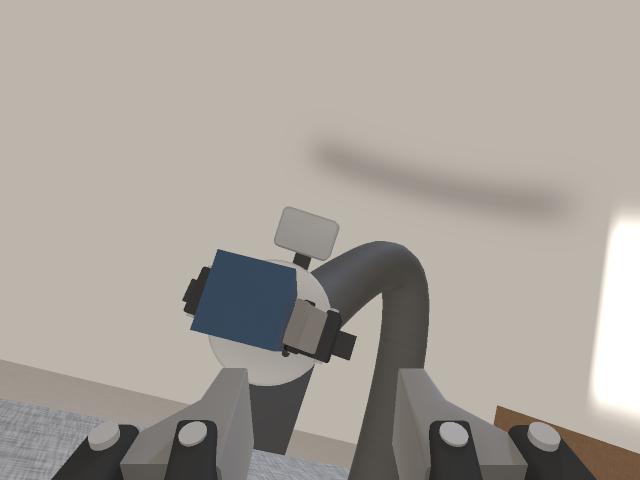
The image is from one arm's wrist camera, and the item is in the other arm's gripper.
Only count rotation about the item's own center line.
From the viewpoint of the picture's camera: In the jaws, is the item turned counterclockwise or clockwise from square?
counterclockwise
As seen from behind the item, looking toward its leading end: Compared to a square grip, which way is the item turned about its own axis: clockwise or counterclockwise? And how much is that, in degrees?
clockwise, 5.2°
